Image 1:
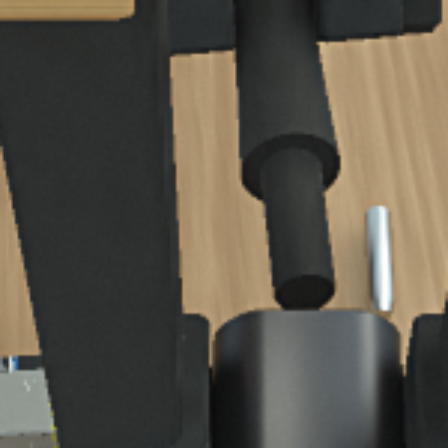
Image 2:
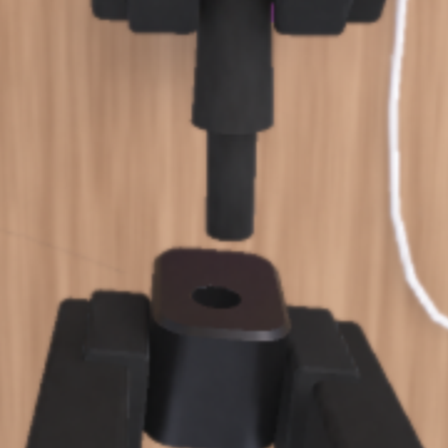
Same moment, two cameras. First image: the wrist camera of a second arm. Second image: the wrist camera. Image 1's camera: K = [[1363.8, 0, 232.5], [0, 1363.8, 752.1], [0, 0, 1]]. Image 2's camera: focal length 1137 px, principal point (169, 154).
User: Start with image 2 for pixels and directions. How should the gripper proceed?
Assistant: Tilt the held component's tail end 5° right, pivoting on its tip. Move the held component 0.8 mm left and 1.1 mm towards the camera. Then push it straight in.
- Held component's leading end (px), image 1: (305, 294)
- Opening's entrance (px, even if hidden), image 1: (297, 364)
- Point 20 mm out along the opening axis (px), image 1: (295, 199)
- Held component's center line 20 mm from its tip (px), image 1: (286, 136)
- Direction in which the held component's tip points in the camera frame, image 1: [0.08, 0.95, -0.31]
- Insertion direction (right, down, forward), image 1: [0.00, 0.95, -0.31]
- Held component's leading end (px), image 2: (229, 232)
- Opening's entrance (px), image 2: (216, 296)
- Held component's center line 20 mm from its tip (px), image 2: (233, 88)
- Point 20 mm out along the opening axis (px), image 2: (232, 157)
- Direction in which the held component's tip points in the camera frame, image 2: [-0.01, 0.95, 0.32]
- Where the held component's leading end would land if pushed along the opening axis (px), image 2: (222, 294)
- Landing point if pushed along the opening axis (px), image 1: (306, 370)

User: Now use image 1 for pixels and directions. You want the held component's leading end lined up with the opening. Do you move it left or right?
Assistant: Left
